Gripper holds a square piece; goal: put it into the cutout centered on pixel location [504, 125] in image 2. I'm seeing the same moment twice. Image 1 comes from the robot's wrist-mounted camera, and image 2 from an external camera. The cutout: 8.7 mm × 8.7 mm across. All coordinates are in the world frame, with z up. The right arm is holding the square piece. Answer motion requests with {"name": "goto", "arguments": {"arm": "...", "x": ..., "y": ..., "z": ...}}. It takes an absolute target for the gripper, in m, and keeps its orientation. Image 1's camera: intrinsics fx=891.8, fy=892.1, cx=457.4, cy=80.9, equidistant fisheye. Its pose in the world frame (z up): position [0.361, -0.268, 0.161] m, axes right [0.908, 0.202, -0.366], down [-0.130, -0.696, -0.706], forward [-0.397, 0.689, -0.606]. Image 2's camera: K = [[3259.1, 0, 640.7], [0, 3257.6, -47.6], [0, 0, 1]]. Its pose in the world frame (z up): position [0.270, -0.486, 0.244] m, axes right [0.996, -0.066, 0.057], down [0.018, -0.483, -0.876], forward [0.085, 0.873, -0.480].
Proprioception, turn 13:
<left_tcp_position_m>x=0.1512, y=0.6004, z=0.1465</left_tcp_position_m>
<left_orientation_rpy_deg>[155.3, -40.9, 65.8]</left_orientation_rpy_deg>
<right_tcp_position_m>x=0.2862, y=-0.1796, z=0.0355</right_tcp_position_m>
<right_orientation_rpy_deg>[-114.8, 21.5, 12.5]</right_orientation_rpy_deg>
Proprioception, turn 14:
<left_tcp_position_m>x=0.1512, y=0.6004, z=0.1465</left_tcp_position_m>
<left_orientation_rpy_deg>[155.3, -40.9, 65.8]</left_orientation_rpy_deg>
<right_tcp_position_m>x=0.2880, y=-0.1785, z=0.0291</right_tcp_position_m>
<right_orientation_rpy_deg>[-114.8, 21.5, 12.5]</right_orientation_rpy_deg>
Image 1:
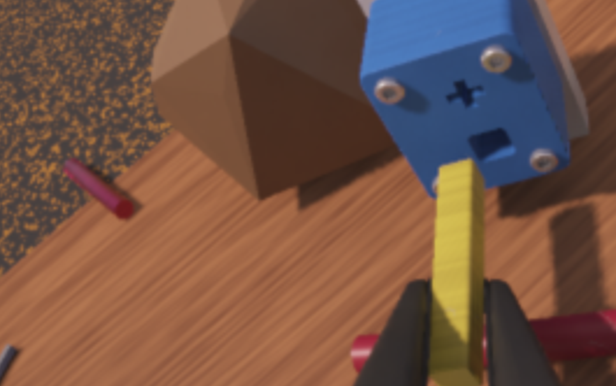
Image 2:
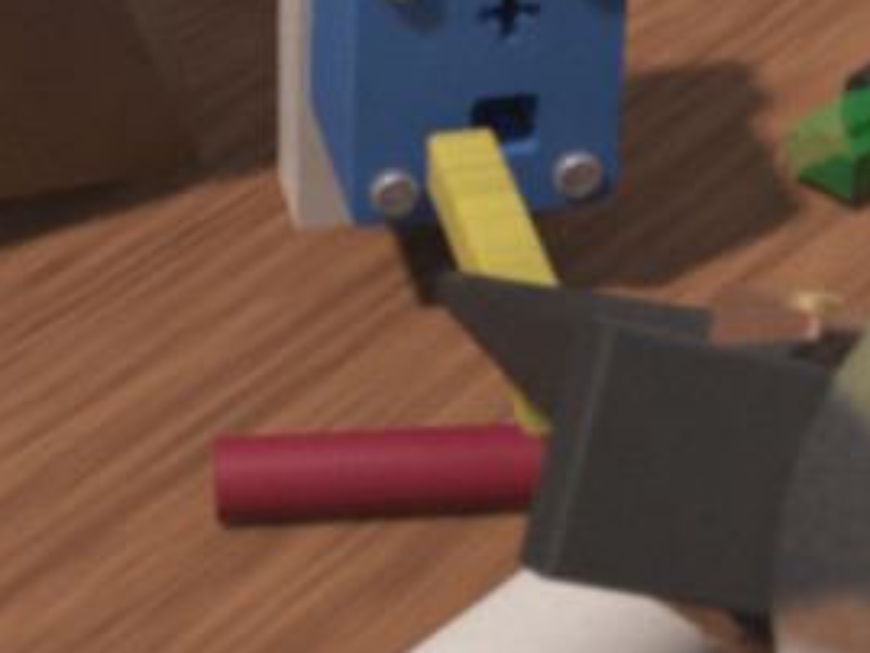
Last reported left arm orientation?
[155.3, -40.9, 65.8]

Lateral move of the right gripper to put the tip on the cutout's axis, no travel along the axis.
{"name": "goto", "arguments": {"arm": "right", "x": 0.2949, "y": -0.1771, "z": 0.0295}}

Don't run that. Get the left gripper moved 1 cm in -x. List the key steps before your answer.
Now at x=0.1512, y=0.6004, z=0.1465
Move by x=-0.0100, y=0.0000, z=0.0000
x: 0.1512 - 0.0100 = 0.1412
y: 0.6004 + 0.0000 = 0.6004
z: 0.1465 + 0.0000 = 0.1465
Answer: {"name": "goto", "arguments": {"arm": "left", "x": 0.1412, "y": 0.6004, "z": 0.1465}}
